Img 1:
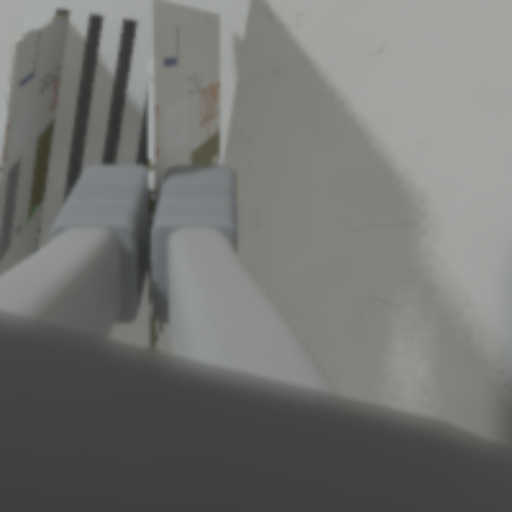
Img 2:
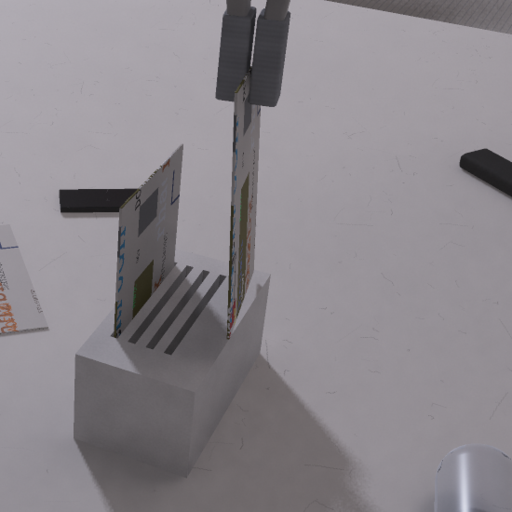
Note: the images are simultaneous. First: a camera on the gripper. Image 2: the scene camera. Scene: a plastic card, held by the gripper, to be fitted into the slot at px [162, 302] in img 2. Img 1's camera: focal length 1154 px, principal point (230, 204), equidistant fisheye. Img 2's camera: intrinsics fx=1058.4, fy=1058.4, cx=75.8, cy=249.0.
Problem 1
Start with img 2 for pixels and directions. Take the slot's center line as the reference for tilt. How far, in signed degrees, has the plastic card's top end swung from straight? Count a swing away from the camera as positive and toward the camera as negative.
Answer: +7°
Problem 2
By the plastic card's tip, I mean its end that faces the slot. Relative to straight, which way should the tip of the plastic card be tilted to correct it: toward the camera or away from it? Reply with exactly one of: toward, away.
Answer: away
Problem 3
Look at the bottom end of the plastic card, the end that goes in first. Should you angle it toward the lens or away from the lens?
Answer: away
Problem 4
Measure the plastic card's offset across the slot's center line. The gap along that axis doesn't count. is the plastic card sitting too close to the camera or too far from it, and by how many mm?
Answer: too close to the camera, 3.4 mm
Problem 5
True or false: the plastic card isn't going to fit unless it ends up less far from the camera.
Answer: False
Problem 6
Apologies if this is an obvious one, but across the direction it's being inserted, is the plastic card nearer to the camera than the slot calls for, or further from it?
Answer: nearer
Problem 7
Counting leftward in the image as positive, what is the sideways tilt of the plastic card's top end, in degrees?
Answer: 4°
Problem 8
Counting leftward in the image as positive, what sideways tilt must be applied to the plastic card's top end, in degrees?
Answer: -4°
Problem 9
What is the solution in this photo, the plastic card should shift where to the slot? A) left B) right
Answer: A
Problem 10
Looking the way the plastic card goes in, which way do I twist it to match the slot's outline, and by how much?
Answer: Clockwise, 9°
